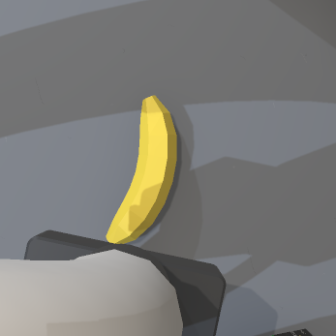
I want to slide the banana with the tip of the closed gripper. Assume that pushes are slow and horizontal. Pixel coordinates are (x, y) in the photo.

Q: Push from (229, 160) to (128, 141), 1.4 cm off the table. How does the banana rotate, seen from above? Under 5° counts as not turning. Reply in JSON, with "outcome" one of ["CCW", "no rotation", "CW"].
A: {"outcome": "CCW"}

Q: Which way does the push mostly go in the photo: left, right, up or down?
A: left
